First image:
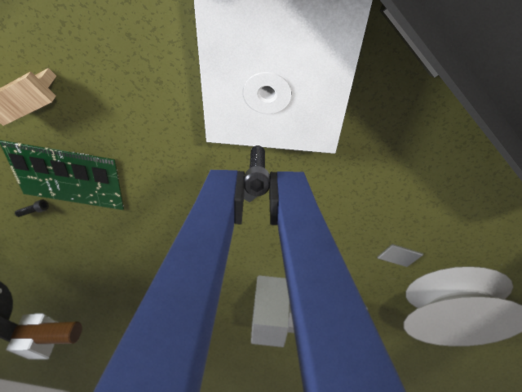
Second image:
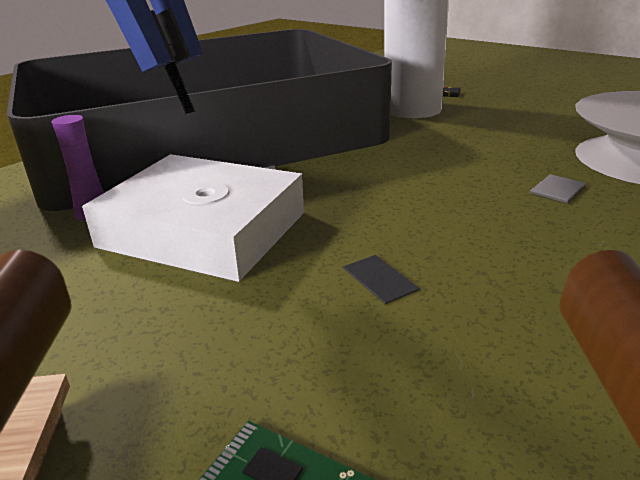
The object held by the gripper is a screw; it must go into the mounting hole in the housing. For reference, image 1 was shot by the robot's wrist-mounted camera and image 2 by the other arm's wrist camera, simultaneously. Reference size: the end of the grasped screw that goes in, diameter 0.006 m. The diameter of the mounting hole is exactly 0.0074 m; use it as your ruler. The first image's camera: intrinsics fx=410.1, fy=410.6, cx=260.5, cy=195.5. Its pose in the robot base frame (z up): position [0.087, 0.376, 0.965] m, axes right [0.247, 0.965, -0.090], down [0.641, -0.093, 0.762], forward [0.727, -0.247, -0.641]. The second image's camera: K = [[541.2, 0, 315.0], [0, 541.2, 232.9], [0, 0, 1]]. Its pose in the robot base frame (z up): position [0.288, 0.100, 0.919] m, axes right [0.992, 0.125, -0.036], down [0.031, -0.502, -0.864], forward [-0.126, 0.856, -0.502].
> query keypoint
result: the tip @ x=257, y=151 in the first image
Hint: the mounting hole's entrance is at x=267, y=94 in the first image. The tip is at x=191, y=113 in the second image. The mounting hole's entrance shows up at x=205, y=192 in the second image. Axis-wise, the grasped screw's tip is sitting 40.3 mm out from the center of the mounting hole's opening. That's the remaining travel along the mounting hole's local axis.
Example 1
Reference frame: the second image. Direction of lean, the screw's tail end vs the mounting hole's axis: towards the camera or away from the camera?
Away
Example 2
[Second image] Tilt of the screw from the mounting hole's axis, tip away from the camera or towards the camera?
Towards
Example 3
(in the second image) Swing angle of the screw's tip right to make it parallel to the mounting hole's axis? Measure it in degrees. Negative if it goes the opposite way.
-15
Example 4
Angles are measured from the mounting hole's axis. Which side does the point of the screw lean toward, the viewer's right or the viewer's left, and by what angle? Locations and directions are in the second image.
The viewer's right, 15°
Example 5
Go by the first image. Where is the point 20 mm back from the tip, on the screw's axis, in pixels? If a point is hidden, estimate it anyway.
x=257, y=172
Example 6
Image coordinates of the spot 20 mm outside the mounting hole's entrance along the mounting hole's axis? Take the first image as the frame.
x=263, y=121
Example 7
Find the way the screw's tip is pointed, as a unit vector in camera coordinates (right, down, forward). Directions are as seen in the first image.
[0.00, -0.47, 0.88]
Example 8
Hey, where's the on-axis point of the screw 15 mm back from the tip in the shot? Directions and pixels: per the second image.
x=177, y=82
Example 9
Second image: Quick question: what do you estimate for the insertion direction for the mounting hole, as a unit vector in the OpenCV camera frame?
[0.04, 0.86, 0.50]
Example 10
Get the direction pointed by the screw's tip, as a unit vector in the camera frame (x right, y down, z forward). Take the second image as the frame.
[0.35, 0.90, 0.27]
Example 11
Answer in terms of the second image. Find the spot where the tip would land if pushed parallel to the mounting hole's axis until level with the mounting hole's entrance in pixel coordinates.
x=203, y=192
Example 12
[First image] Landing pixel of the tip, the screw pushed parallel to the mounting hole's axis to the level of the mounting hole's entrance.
x=265, y=92
